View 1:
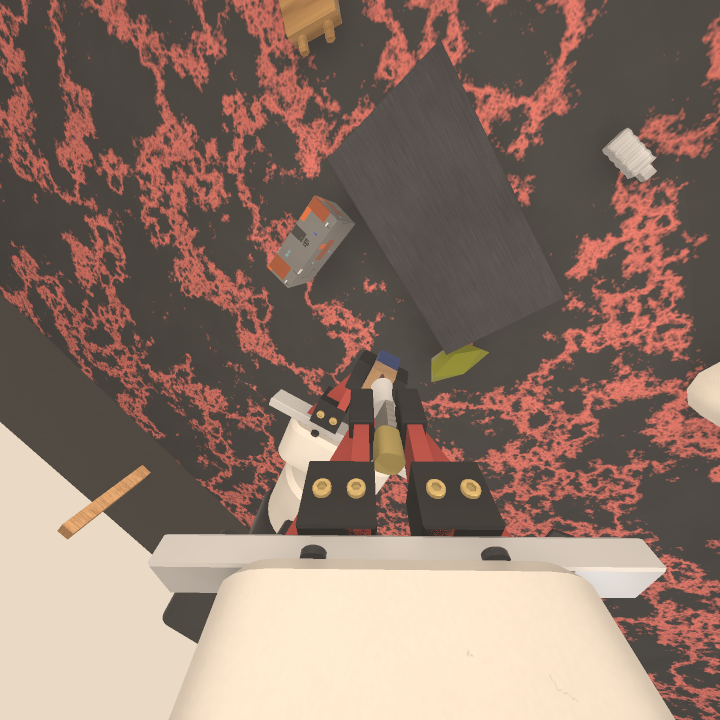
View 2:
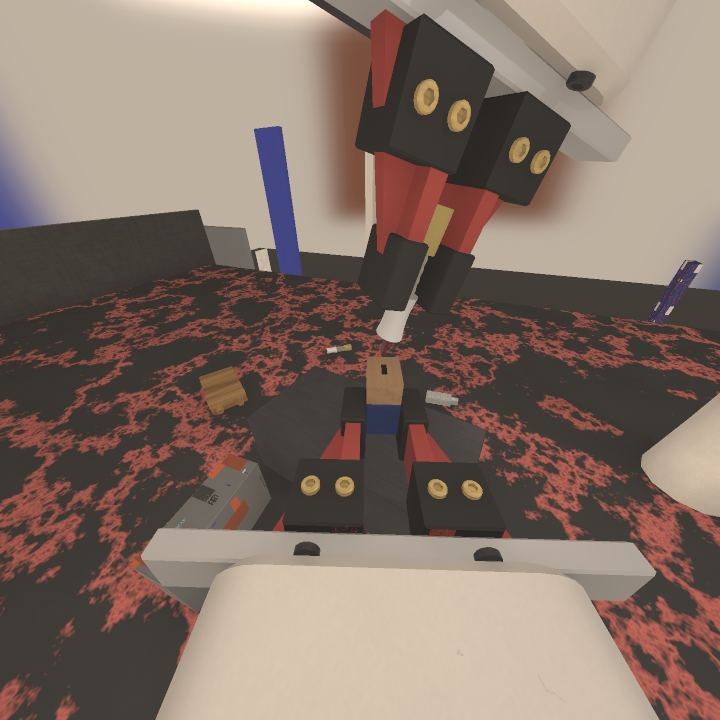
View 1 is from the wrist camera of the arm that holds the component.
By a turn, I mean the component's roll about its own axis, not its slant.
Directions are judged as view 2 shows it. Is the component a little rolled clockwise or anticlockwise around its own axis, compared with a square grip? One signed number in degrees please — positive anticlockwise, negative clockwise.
-22
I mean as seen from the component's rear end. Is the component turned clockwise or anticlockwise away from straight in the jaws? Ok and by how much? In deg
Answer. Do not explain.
22° clockwise
